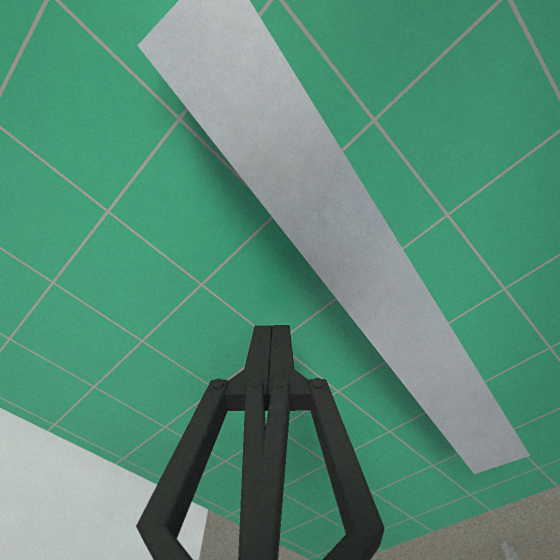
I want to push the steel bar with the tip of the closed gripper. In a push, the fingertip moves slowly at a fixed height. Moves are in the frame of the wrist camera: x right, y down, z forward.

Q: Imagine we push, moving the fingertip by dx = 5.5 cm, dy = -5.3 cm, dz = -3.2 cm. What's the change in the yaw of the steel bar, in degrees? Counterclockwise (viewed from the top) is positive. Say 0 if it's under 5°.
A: -19
